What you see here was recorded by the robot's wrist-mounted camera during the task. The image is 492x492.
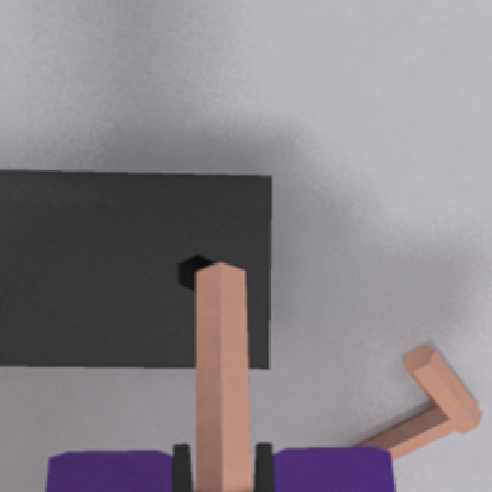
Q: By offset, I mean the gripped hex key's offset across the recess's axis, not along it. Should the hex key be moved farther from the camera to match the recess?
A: Yes
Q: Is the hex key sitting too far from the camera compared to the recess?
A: No
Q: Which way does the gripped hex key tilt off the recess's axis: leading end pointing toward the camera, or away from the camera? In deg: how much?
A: 16° toward
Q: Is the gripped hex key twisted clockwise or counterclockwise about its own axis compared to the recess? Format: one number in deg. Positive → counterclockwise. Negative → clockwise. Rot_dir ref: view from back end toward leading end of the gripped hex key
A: 1
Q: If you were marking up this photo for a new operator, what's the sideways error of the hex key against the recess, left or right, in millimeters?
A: Right, 2.7 mm
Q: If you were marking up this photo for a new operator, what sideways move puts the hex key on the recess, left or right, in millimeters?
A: Left, 2.7 mm
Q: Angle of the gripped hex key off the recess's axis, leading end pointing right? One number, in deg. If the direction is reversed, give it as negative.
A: -5
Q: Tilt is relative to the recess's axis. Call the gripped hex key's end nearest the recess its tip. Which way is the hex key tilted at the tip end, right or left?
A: Left
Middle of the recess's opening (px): [198, 276]
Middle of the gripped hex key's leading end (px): [221, 278]
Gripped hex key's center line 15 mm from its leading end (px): [223, 395]
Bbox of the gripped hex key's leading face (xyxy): [196, 260, 245, 294]
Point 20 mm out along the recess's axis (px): [188, 366]
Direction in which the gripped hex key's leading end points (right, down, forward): [-0.06, -0.85, 0.52]
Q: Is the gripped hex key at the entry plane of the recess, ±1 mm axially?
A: No
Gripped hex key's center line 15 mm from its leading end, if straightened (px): [214, 365]
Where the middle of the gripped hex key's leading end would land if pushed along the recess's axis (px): [229, 175]
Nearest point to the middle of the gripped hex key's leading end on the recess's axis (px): [186, 386]
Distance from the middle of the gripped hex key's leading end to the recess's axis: 0.0161 m
